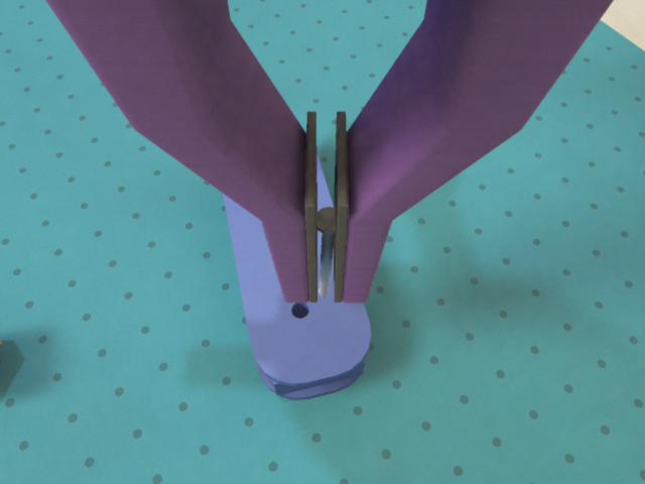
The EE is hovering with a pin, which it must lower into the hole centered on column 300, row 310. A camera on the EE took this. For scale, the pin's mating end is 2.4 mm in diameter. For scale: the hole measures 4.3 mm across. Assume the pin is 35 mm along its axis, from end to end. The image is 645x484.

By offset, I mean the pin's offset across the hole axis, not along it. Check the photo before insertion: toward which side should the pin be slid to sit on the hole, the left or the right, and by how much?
The left, 6 mm
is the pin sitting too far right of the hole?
yes
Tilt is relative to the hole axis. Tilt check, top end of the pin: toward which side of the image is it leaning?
Right
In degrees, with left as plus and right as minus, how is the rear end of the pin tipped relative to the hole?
-2°
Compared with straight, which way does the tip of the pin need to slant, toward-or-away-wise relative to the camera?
Toward the camera
